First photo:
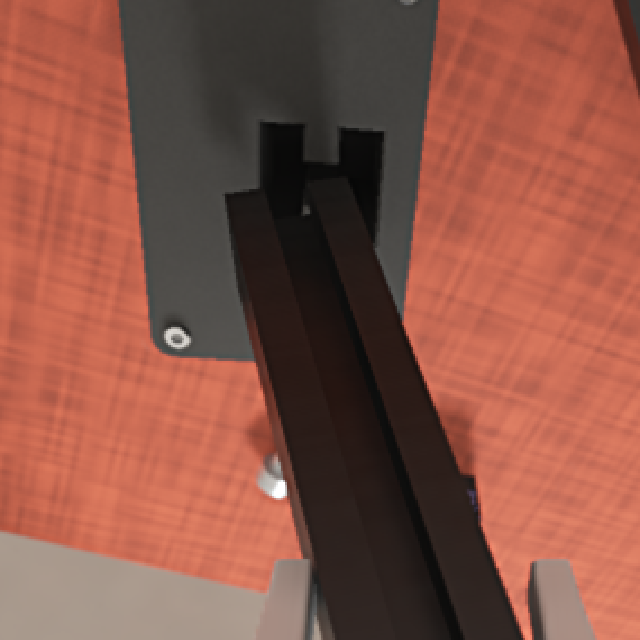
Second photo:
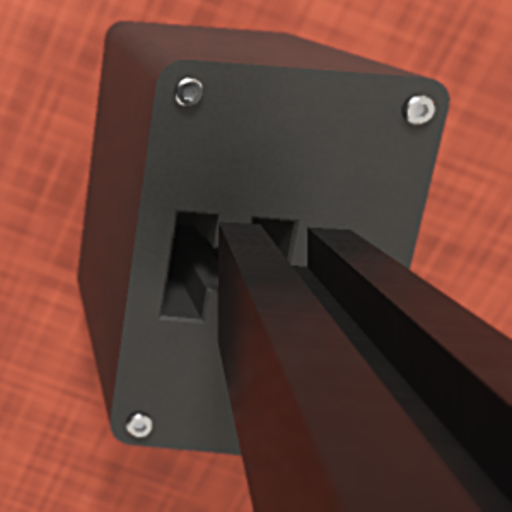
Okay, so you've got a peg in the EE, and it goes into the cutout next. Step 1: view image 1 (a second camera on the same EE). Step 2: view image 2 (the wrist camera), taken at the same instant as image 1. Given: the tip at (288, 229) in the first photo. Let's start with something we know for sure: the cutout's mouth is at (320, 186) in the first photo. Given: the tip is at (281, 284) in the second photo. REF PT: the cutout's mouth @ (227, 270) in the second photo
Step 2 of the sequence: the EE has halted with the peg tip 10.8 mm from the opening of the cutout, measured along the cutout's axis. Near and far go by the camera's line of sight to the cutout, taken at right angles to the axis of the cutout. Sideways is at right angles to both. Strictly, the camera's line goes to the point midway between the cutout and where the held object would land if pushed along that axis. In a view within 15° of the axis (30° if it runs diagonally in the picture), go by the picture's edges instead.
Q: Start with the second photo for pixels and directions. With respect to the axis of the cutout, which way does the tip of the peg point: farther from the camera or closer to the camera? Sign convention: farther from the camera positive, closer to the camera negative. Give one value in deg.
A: 19

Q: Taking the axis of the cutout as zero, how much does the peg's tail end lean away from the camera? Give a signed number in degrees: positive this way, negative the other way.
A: -19

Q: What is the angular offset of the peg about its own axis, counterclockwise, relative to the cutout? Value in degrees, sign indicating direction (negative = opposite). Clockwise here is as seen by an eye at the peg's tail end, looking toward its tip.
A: 5

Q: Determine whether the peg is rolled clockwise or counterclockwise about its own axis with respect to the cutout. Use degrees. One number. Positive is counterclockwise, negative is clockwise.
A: 5

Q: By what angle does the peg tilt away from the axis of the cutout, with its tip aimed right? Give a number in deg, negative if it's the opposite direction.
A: 3

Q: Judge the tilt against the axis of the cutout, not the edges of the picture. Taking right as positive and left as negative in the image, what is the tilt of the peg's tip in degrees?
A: 3°

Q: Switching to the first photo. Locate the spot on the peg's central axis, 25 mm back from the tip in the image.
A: (319, 332)

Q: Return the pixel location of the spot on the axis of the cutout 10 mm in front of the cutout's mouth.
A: (318, 210)

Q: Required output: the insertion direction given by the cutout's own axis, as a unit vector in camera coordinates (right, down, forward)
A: [-0.03, -0.63, 0.77]

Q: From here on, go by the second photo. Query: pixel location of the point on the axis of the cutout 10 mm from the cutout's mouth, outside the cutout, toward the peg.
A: (246, 298)

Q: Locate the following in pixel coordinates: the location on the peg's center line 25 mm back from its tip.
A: (311, 332)

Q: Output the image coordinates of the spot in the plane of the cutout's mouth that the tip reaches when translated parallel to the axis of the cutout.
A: (257, 255)

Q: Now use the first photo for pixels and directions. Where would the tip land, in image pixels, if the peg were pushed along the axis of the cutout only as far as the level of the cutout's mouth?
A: (292, 203)
